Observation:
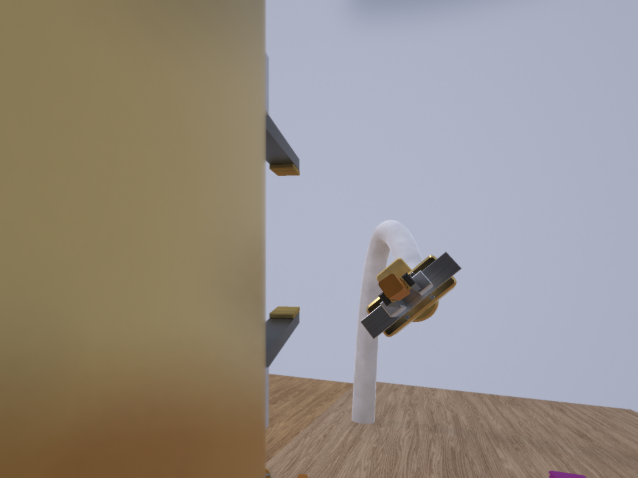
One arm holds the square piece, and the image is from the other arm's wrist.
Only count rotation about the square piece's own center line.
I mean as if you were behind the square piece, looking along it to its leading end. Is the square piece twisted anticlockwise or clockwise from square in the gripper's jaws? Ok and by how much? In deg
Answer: Anticlockwise, 5 degrees
